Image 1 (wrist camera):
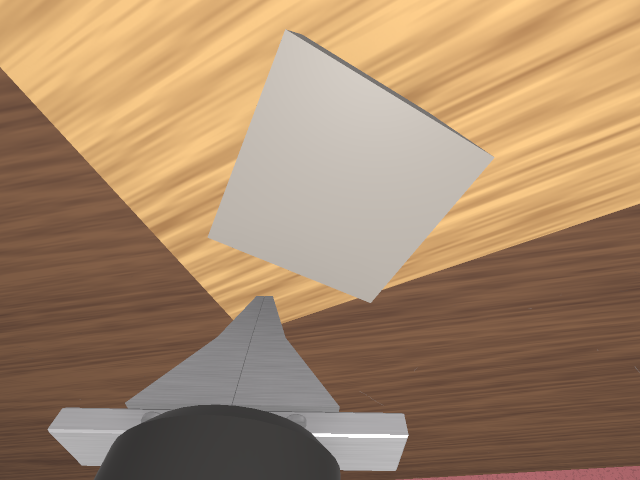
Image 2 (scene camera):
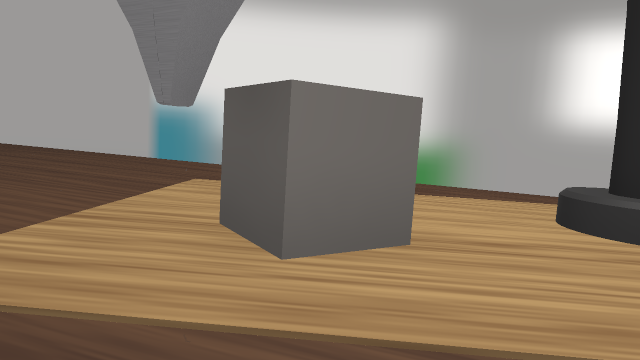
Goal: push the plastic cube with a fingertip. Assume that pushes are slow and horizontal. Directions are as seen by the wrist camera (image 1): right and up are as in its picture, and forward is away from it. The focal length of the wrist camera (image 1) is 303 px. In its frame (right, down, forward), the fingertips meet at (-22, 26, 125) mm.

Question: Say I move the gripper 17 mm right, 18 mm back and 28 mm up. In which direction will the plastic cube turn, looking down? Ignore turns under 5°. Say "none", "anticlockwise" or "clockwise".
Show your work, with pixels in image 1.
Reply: The push goes from (266, 303) to (305, 236).
In image 1, it goes mostly up.
The center of mass is at (335, 165). Projected to the push's height, it's at (337, 186).
The push's line passes through the center of mass.
Pushing up, through the center of mass, slides it with almost no turn.
Answer: none

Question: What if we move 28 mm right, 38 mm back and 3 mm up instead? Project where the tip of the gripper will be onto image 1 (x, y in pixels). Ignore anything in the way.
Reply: (341, 323)

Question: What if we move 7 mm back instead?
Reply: (262, 307)

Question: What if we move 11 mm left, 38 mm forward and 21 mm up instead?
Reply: (258, 250)

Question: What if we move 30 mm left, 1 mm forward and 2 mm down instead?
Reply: (194, 308)
